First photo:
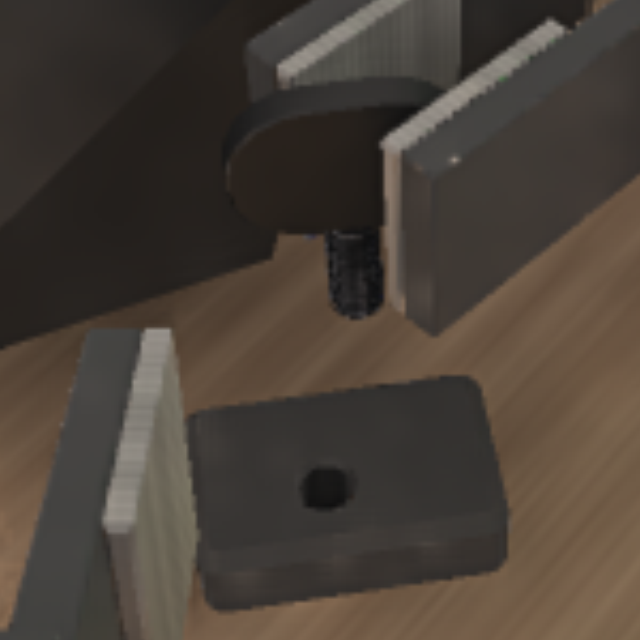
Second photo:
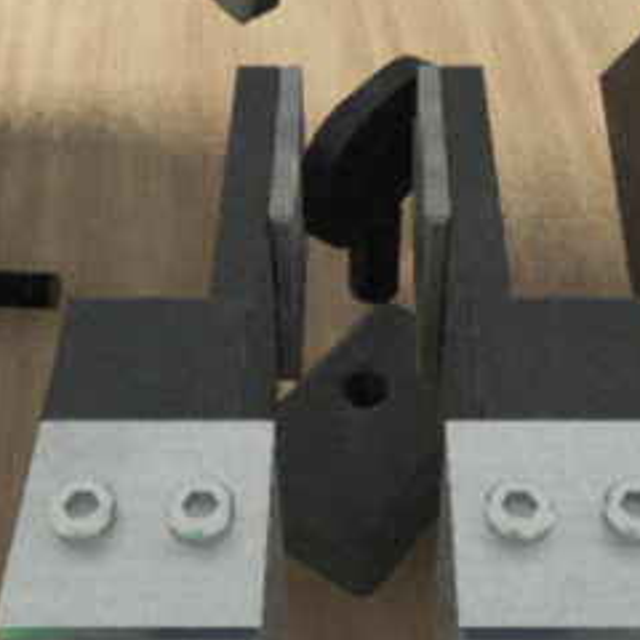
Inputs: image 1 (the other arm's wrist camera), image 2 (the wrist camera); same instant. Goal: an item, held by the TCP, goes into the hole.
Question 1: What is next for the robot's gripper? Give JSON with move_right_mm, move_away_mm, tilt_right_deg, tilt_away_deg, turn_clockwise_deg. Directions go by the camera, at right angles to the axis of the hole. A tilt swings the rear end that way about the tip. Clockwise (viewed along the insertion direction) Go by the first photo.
{"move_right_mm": -5.4, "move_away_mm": -5.1, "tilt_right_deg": 0, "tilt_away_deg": 0, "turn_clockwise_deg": 0}
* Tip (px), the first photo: [357, 299]
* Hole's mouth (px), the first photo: [325, 484]
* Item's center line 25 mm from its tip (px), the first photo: [344, 125]
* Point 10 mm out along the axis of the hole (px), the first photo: [320, 435]
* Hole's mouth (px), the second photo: [366, 386]
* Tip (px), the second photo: [373, 287]
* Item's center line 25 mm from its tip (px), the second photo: [376, 117]
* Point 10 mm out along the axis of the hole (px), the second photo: [367, 335]
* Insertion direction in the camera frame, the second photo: [-0.01, 0.77, 0.64]
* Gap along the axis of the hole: 26.7 mm
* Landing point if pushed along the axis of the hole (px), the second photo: [371, 431]
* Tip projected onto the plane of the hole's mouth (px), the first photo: [367, 445]
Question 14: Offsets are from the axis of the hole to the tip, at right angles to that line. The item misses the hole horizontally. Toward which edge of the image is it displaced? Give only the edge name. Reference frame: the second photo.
right
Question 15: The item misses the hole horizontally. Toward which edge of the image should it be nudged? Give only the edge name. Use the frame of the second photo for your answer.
left
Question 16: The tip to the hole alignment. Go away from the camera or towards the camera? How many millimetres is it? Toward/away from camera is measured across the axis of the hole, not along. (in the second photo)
Away, 7.4 mm
